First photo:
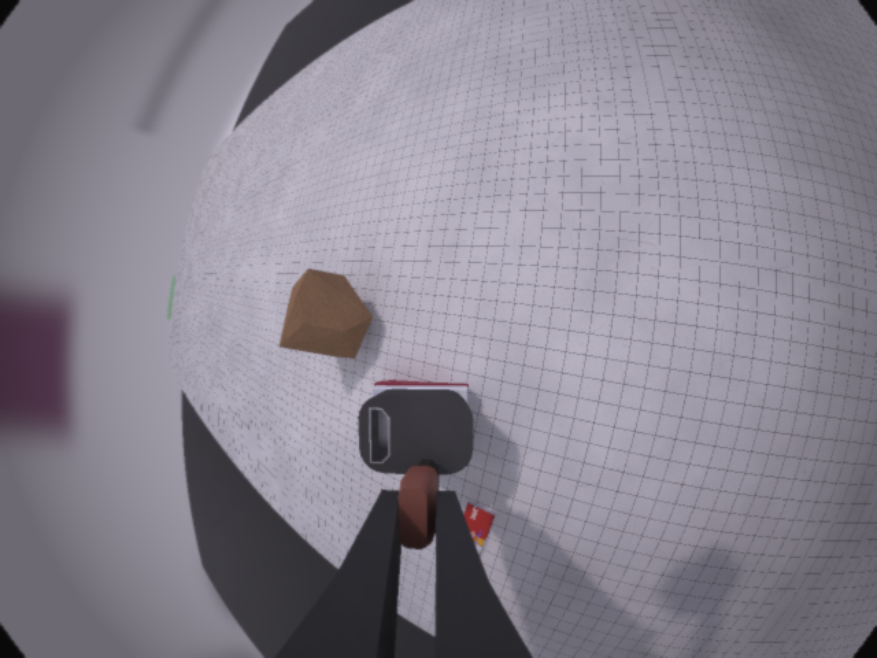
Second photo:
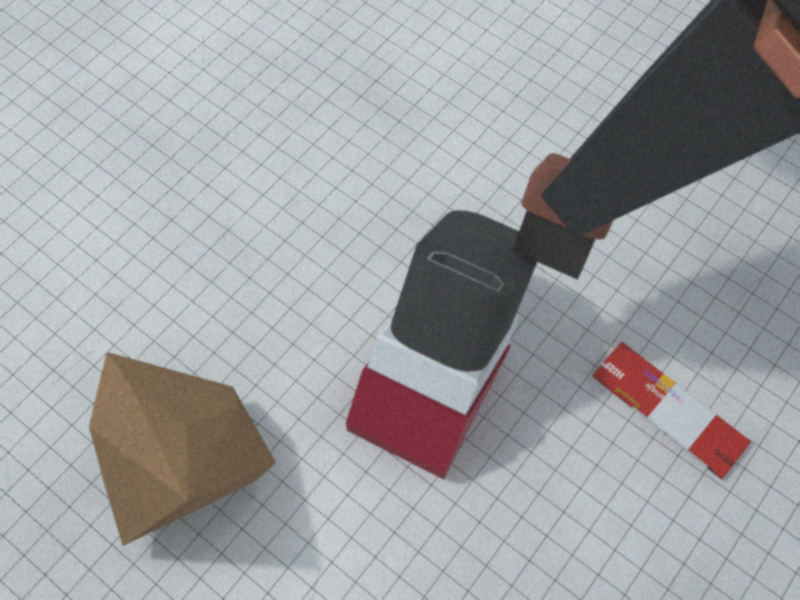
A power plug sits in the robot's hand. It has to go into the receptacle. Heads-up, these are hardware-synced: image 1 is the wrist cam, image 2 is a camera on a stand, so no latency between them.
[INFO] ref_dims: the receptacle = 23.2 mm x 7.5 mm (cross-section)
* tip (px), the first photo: [430, 484]
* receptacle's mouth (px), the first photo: [379, 436]
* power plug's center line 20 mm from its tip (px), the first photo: [421, 503]
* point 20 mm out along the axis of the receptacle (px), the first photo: [370, 448]
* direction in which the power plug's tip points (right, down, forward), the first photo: [0.15, 0.11, 0.98]
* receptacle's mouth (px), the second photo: [467, 269]
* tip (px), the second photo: [547, 260]
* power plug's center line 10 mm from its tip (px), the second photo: [557, 235]
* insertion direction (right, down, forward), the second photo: [-0.26, 0.80, 0.53]
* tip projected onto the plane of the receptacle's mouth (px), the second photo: [544, 268]
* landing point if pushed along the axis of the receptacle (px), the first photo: [431, 481]
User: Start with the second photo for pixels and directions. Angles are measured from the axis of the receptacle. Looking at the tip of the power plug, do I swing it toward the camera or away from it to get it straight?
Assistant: Toward
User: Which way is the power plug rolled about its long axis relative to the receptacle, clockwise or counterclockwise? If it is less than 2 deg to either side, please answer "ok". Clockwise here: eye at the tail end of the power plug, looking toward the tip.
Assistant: ok
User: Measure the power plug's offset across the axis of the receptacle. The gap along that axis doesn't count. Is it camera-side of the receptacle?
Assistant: No.
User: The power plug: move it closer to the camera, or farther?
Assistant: Closer
